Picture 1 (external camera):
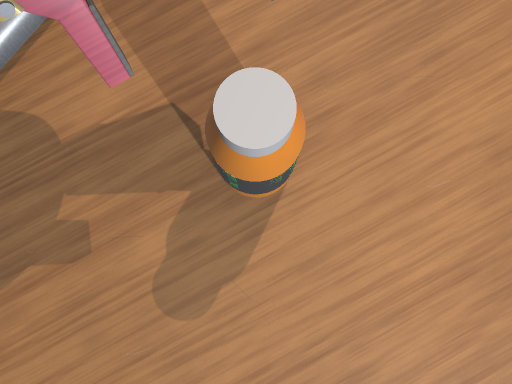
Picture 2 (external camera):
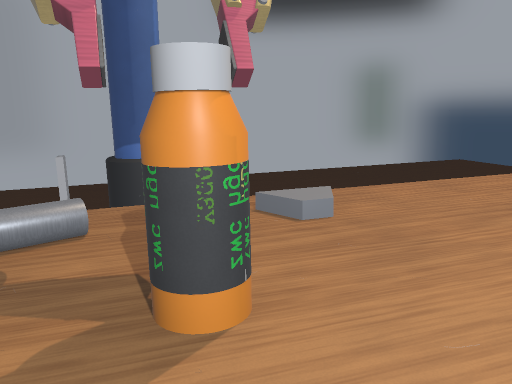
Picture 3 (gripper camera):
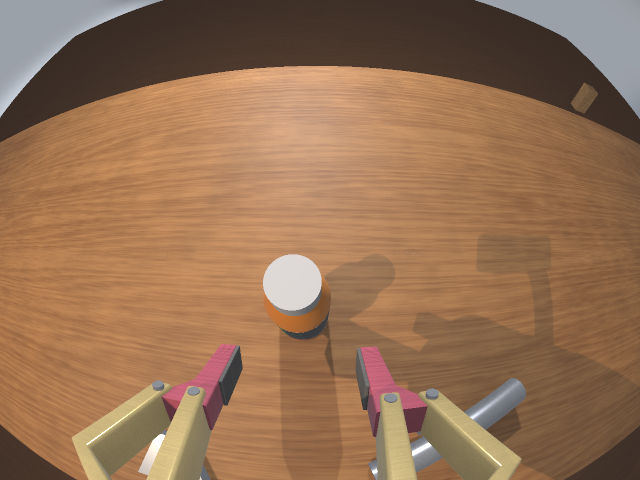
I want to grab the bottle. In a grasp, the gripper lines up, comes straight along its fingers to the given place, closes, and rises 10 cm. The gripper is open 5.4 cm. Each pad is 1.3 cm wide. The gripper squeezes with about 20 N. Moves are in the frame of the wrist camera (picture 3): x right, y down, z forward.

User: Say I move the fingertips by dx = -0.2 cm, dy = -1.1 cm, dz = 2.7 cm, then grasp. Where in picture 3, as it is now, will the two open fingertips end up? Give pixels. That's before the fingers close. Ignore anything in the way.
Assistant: [249, 319] and [347, 320]

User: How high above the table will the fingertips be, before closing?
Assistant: 7.2 cm

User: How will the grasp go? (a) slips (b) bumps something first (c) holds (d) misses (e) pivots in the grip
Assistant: a

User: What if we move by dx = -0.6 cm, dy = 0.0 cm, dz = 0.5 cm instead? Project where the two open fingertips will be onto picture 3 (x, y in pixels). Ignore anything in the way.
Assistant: [233, 352] and [342, 355]

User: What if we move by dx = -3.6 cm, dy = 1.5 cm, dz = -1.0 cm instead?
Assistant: [170, 384] and [276, 397]
